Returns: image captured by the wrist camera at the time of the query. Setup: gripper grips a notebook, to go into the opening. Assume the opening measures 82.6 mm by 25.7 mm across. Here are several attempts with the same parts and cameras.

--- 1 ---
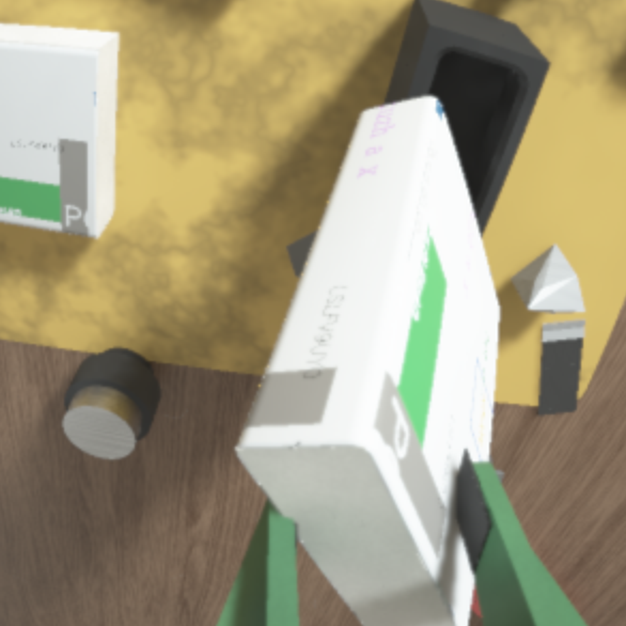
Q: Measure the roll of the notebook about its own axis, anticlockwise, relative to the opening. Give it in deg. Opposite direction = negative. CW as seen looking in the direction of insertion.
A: 34.0
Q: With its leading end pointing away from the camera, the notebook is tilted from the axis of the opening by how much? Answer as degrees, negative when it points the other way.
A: -5.0
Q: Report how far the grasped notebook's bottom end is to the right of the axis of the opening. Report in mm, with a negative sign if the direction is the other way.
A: -4
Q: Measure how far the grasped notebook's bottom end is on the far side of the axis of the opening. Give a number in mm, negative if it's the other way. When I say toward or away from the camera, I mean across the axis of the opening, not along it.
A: 5

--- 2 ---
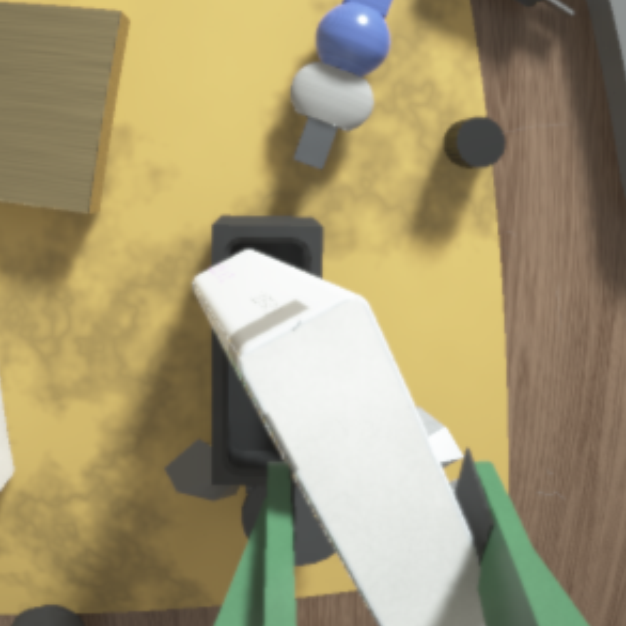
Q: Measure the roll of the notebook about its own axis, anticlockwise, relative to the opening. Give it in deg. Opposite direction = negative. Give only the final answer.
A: 27.6
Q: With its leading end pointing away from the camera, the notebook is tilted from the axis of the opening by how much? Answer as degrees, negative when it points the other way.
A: 2.3
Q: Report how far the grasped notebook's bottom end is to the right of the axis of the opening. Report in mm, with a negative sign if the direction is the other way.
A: 4
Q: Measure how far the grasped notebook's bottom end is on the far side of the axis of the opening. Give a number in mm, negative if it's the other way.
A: 0
